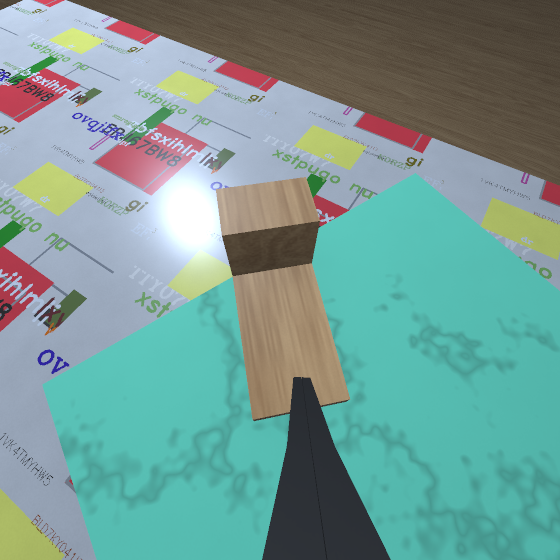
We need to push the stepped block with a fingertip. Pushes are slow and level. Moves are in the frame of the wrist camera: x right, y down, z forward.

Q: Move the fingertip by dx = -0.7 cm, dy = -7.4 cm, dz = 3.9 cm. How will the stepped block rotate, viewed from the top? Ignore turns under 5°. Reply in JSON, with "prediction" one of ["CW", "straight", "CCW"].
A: {"prediction": "CCW"}

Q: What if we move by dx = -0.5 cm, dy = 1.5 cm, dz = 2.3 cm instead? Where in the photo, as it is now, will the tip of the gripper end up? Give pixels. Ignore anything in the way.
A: (289, 395)

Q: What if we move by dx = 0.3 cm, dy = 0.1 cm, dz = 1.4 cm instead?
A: (304, 374)
